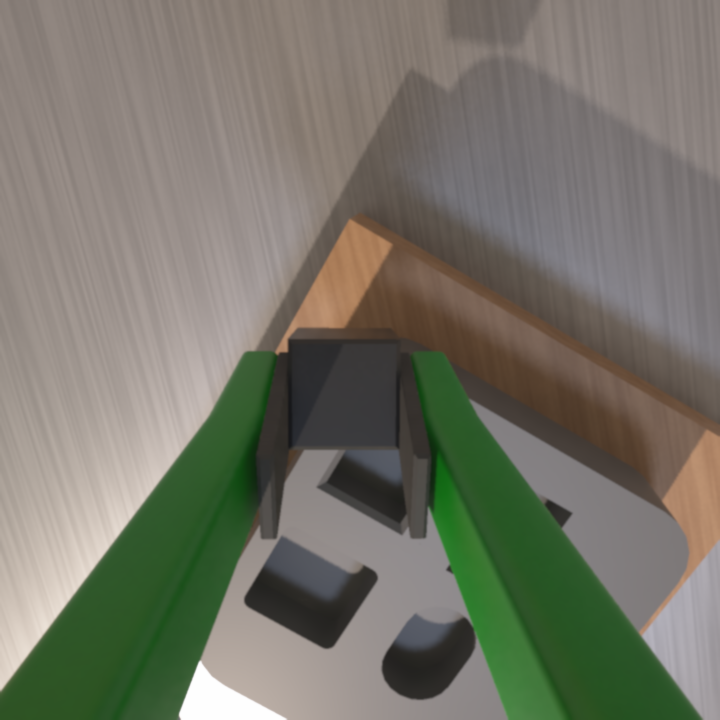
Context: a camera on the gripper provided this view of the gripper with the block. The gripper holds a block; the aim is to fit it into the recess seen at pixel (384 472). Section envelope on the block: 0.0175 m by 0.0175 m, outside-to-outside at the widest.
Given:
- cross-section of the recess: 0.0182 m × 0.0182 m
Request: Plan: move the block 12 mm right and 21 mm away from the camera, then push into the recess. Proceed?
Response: No. Tilt the block's rear end 4 deg left and 9 deg away from the camera, pivoting on its leading end. Twist it 30 deg clockwise, as seen from its rear end. Then make that move, and guide it straight in.
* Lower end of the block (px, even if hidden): (344, 373)
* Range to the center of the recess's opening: 15.1 cm
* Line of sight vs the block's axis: 8 deg
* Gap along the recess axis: 8 mm
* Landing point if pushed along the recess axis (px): (348, 363)
